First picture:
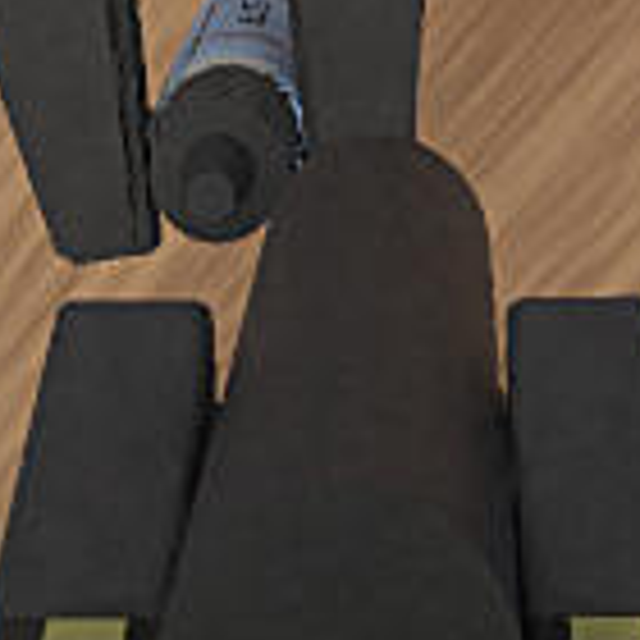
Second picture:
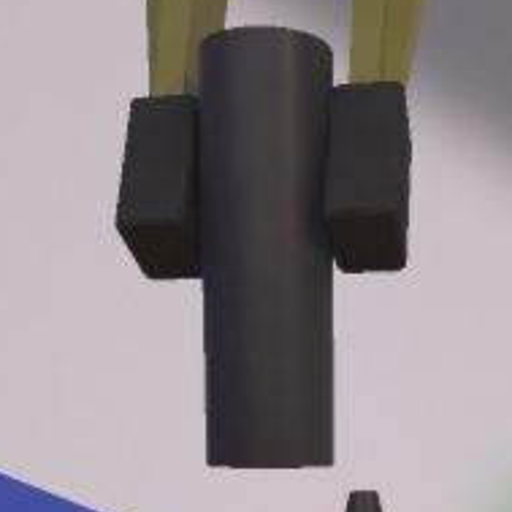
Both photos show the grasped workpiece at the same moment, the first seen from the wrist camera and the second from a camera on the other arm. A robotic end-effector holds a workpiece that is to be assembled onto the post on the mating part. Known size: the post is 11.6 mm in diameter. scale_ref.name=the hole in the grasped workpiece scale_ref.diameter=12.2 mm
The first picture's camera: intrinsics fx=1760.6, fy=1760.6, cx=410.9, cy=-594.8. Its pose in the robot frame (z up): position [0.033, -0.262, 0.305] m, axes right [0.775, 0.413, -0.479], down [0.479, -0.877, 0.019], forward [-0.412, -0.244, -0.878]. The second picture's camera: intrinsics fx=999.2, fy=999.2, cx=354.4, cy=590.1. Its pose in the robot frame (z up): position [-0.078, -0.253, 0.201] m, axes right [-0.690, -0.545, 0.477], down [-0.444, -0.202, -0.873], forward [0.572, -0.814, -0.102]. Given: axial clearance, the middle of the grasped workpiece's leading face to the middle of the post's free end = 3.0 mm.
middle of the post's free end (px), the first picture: (210, 195)
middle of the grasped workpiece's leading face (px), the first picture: (377, 250)
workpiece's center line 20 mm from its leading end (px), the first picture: (366, 376)
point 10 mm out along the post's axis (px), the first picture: (192, 248)
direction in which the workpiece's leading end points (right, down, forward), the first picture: [0.01, 0.10, 1.00]
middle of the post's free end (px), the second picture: (363, 491)
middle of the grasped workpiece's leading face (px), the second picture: (270, 466)
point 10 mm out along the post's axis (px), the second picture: (362, 408)
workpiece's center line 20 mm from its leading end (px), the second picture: (268, 303)
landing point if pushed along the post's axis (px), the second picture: (271, 490)
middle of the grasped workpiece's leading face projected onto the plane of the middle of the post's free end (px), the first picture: (378, 233)
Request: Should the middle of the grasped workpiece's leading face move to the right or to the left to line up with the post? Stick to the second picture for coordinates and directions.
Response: right
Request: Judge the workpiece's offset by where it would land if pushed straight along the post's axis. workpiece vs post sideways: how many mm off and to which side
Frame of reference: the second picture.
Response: 12 mm, left
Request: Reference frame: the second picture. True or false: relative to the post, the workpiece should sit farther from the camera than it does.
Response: False
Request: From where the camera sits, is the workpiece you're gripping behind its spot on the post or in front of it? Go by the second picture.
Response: Behind
